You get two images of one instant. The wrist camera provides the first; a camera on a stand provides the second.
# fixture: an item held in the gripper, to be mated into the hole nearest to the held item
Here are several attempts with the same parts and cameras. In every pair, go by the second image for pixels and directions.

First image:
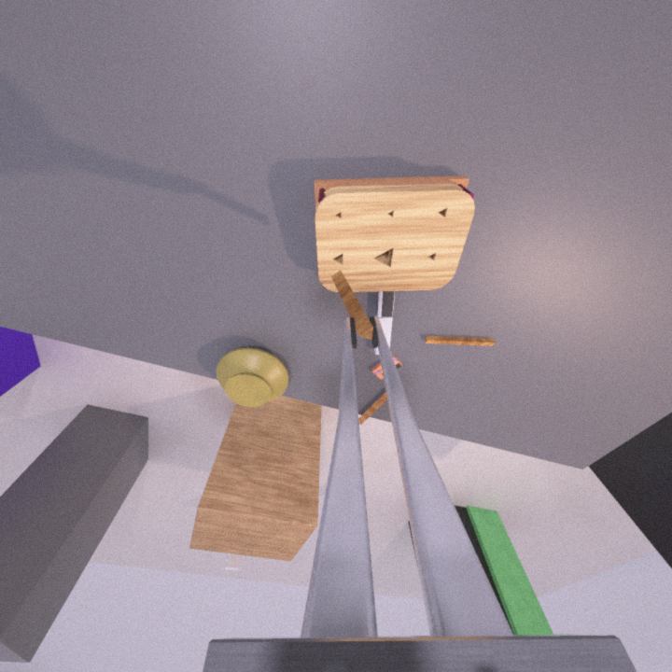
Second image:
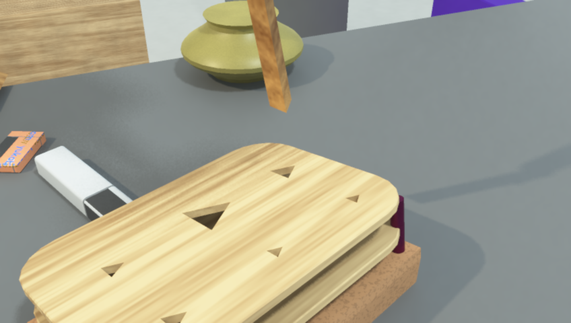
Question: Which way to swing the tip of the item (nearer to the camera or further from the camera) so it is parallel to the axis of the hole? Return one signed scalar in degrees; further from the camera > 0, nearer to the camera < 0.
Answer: -13
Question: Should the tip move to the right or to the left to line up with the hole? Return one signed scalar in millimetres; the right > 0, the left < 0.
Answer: -2.5
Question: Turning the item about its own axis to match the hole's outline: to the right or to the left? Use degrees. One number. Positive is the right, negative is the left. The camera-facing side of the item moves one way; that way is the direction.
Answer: -1
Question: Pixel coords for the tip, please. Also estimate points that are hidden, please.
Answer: (282, 107)
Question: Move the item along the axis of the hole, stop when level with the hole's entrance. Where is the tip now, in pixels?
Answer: (290, 170)
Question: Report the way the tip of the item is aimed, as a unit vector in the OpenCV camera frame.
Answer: [0.16, 0.75, 0.64]

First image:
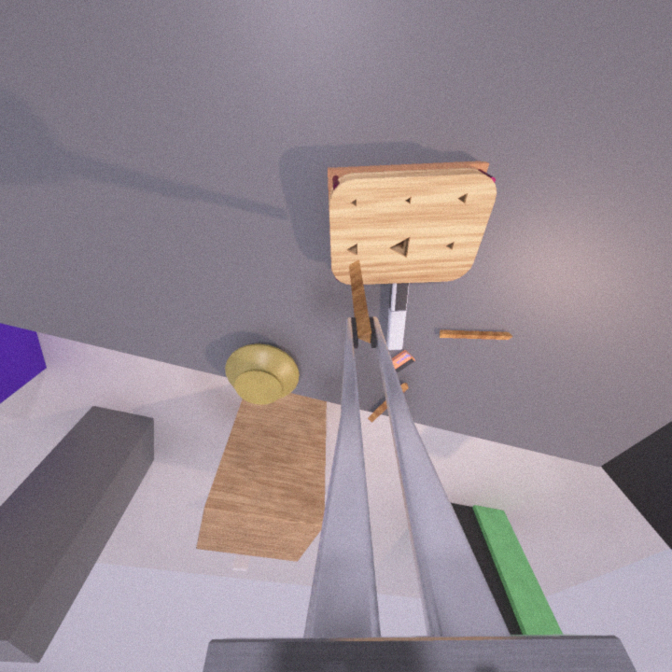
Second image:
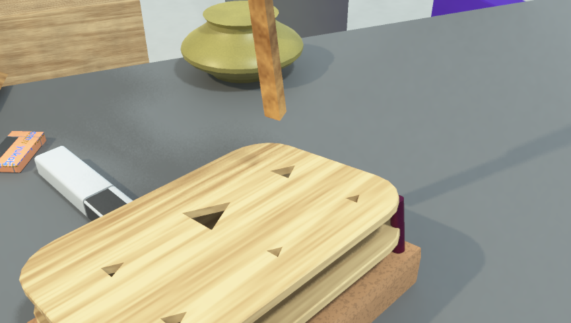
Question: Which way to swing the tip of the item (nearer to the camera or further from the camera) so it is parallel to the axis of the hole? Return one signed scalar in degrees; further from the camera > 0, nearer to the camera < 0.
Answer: 0
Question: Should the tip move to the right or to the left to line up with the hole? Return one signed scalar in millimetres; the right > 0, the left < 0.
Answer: 0.0
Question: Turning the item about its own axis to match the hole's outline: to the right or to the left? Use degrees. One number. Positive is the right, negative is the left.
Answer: 0
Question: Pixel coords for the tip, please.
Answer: (277, 117)
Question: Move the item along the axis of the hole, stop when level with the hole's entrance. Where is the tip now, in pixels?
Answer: (284, 171)
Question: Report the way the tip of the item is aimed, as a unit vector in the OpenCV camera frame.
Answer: [0.12, 0.88, 0.46]
